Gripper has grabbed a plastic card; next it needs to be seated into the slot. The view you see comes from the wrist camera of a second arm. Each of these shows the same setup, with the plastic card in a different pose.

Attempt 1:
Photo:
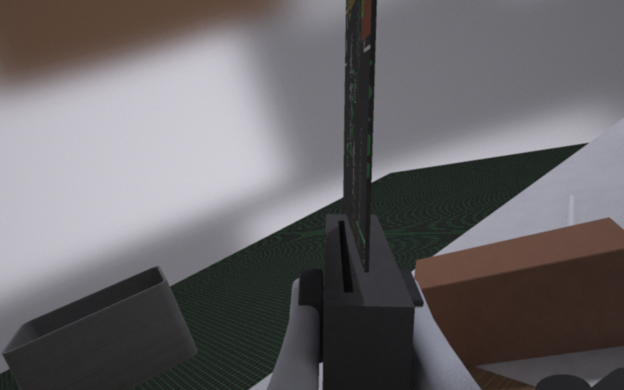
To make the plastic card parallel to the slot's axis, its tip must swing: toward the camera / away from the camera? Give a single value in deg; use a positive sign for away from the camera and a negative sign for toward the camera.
-1.1

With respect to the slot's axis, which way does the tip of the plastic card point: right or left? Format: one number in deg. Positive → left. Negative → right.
-0.5

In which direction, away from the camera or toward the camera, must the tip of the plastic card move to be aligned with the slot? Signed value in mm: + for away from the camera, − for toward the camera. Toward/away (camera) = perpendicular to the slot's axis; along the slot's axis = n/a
2.8

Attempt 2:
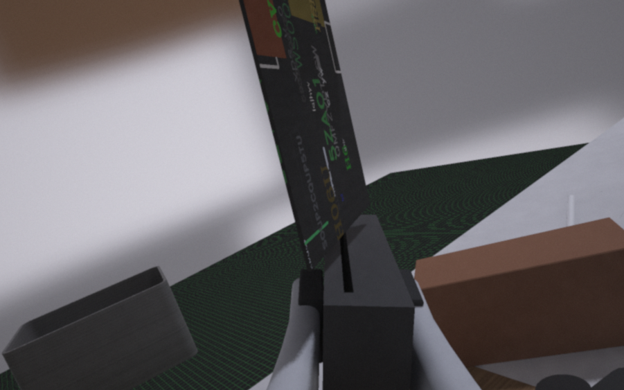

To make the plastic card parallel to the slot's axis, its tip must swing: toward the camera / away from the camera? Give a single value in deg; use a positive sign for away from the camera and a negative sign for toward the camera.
1.5

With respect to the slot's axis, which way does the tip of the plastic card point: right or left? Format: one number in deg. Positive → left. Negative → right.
-14.1

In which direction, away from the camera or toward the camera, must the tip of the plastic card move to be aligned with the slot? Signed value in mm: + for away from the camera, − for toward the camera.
0.0

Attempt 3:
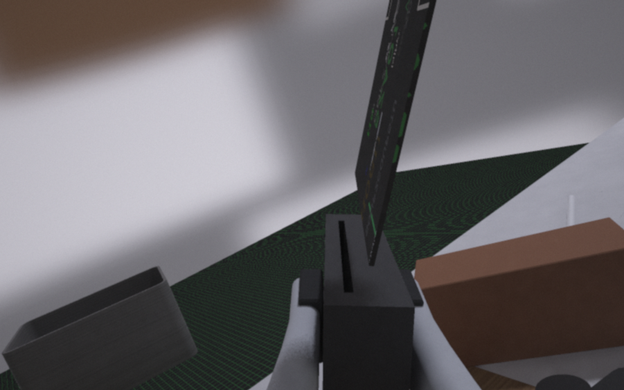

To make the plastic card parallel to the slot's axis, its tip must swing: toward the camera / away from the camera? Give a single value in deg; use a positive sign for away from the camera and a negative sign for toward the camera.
-7.2

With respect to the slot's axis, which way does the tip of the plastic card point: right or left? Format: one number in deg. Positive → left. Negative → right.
9.3

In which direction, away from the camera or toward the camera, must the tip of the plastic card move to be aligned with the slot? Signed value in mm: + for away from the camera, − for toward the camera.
11.5

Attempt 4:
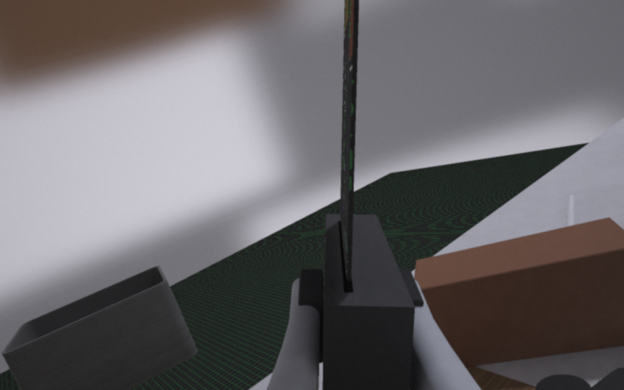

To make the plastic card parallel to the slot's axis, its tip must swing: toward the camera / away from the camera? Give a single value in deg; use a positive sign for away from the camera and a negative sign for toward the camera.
0.0

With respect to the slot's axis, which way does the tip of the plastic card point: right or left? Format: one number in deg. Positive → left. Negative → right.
0.0

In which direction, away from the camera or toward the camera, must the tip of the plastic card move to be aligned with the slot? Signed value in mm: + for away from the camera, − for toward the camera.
0.0

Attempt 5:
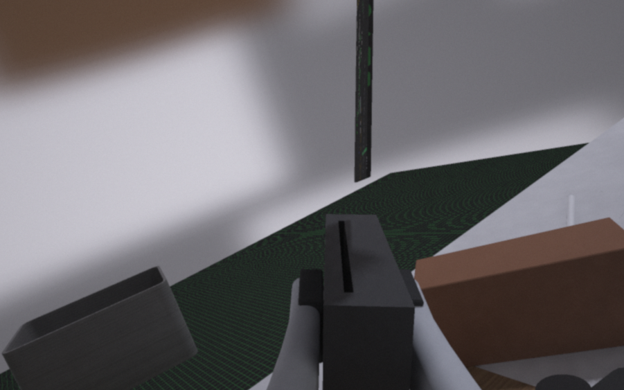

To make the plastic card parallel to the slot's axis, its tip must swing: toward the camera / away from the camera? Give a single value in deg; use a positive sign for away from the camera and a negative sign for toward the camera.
11.1

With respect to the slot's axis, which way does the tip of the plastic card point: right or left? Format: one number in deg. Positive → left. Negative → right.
-0.8

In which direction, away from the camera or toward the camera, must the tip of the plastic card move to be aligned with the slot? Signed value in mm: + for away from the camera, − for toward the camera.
-6.5
